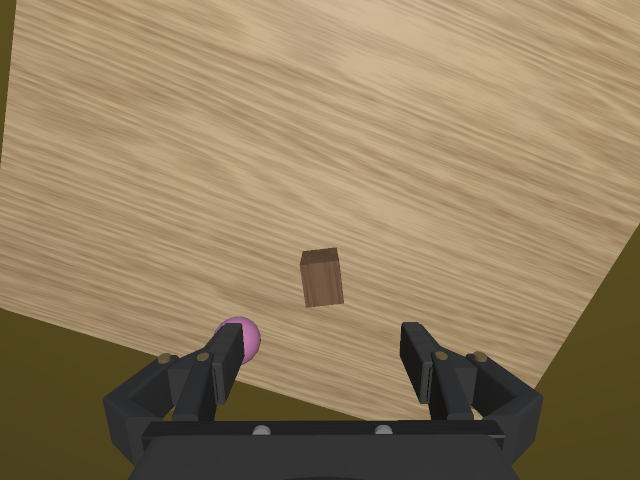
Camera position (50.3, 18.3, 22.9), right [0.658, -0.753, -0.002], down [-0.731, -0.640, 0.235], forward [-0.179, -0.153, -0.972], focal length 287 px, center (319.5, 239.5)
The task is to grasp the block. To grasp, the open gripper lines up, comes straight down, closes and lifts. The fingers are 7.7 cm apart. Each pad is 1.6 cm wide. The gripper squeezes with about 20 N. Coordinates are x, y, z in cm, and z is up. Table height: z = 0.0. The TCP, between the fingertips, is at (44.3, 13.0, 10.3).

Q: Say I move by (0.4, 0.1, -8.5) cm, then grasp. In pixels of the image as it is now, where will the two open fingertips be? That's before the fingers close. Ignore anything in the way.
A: (273, 273) and (372, 272)

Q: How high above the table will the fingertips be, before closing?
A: 1.8 cm

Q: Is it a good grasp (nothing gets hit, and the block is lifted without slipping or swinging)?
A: Yes.
